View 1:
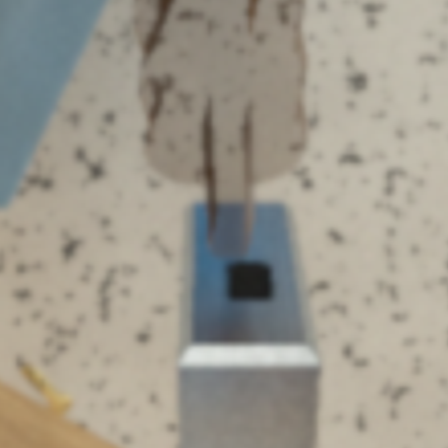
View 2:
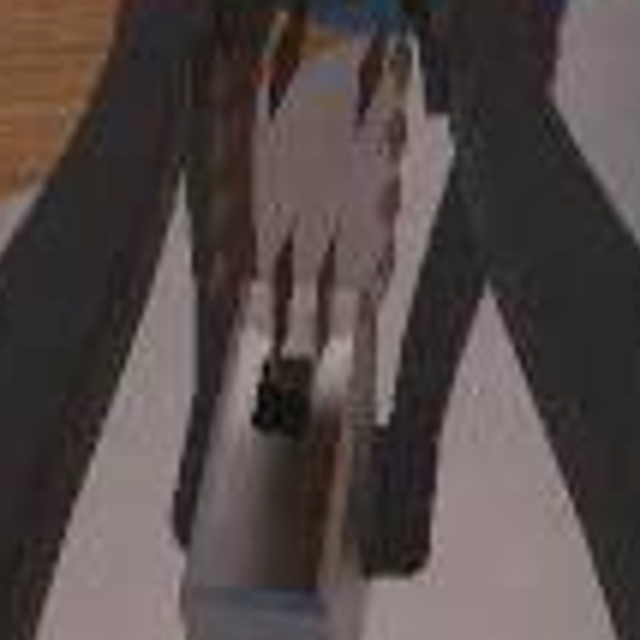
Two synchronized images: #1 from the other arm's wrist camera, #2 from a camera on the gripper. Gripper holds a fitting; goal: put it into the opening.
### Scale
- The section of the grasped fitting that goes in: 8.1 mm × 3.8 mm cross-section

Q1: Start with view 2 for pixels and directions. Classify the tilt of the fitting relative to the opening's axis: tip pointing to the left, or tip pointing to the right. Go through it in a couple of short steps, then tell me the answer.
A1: Tip at x=300, y=362
30 mm back along its center line: x=313, y=98
If it were straight, that would be at x=283, y=140
The difference has a component of 33.4 px to the right
At about 12.6 px/mm, that's 33.4 / 12.6 = 2.7 mm
Its tail end leans asin(2.7 / 30) = 5° that way, so its tip points to the left
So: Left
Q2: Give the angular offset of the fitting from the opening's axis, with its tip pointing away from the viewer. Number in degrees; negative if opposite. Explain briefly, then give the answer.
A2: If it were straight, the fitting would be seen about 36° from end-on
It's seen about 45° from end-on
Its tail end leans 45 - 36 = 9° away from the viewer, so its tip points toward the viewer
So: -9
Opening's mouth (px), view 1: x=249, y=281
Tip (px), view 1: x=232, y=235
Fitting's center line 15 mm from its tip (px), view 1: x=226, y=102
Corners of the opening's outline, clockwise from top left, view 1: x=224, y=261, x=271, y=261, x=276, y=301, x=226, y=301
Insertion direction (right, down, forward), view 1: [0.00, 0.88, 0.48]
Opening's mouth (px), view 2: x=283, y=394
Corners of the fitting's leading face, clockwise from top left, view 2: x=292, y=331, x=330, y=338, x=308, y=394, x=269, y=386
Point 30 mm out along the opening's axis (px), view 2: x=264, y=184
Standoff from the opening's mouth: 5.2 mm
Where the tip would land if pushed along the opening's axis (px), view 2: x=302, y=393
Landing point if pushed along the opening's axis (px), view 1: x=232, y=282
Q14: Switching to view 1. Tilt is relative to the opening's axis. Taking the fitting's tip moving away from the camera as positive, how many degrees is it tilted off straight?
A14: 10°
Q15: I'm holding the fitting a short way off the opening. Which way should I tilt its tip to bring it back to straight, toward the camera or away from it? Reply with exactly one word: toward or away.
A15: toward
